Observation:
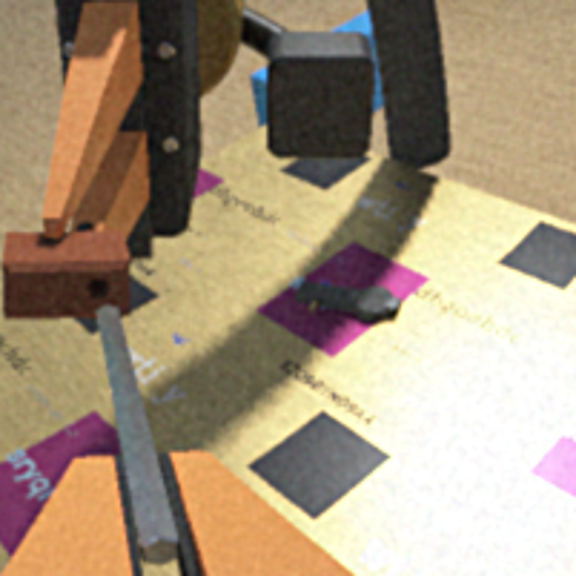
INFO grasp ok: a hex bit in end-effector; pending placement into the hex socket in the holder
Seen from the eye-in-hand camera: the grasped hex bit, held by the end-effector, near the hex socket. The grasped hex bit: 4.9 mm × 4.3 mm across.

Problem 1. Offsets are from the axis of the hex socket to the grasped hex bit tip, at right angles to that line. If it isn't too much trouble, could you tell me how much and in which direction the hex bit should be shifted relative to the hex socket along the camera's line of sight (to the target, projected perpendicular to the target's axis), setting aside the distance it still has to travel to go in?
4.1 mm away from the camera
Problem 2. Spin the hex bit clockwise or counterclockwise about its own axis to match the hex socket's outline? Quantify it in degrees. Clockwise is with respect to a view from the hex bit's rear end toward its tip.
Unclear from this view: probably between 4 degrees counterclockwise and 37 degrees counterclockwise. A closer look or another angle would help.
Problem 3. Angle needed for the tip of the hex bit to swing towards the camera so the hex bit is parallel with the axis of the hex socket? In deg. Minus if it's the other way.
+1
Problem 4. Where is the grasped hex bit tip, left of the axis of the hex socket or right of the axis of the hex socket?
Right
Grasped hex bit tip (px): (108, 315)
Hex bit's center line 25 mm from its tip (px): (120, 371)
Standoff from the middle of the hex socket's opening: 0.0247 m
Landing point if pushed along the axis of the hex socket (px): (100, 271)
